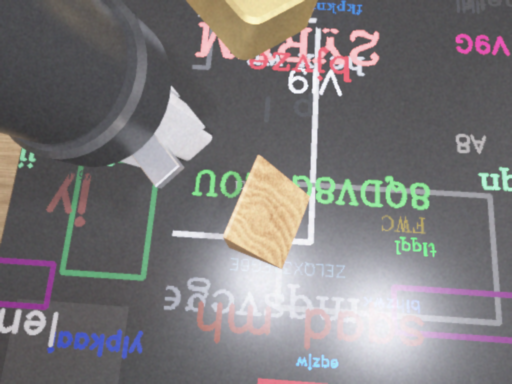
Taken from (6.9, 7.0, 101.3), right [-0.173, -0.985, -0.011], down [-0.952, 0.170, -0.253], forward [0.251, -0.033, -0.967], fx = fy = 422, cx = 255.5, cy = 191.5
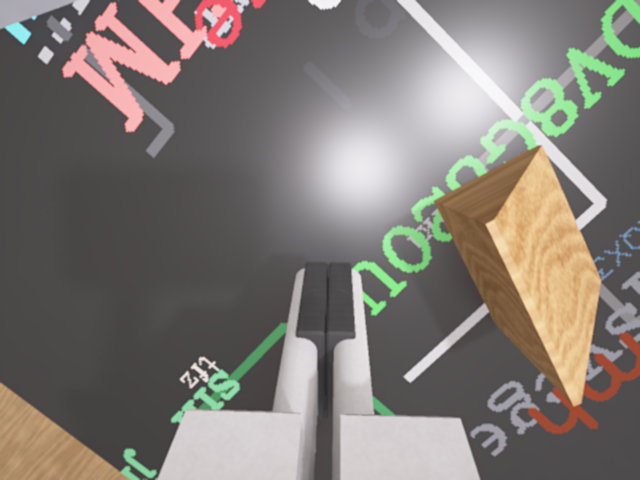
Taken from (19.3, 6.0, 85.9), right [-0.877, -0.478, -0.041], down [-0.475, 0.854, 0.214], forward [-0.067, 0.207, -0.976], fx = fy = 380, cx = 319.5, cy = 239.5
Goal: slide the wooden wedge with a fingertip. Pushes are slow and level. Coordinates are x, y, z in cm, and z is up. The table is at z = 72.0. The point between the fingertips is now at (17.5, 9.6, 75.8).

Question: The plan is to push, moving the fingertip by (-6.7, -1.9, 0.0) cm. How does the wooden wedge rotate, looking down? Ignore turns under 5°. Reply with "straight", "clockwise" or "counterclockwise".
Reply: counterclockwise

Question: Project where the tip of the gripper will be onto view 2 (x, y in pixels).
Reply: (567, 355)

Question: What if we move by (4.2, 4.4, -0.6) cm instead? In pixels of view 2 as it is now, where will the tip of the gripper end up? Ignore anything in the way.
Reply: (141, 347)

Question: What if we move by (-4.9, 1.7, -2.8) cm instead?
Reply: (423, 372)
